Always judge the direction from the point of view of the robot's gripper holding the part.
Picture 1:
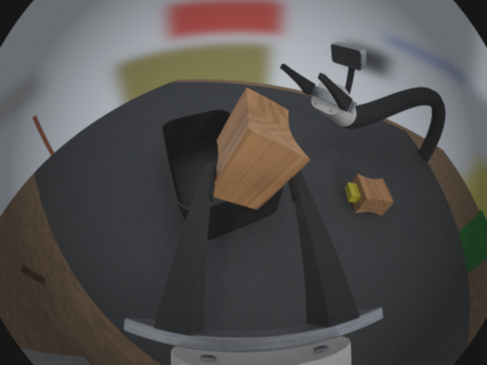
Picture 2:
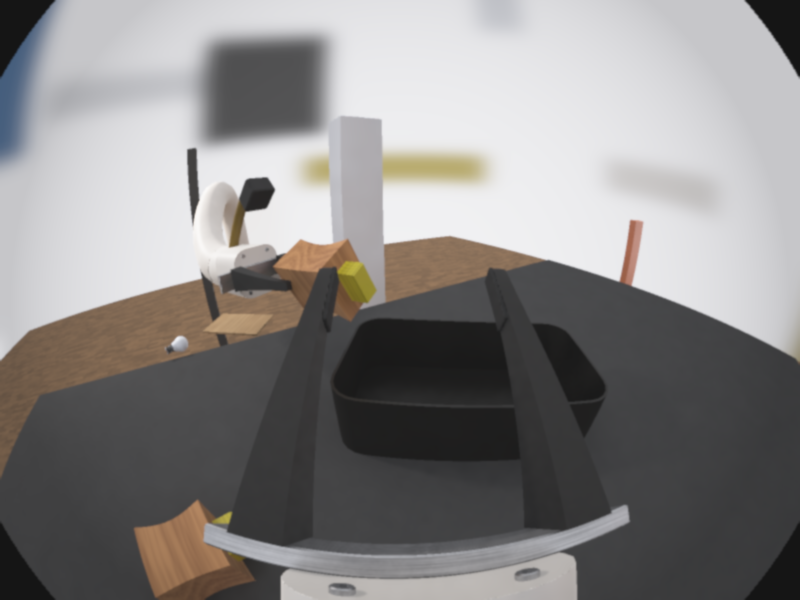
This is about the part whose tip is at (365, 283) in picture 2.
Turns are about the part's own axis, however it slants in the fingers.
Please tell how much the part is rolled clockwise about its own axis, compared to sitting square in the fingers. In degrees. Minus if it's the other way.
27.3

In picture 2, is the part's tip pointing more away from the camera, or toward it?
toward

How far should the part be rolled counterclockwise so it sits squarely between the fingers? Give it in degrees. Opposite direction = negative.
27.3
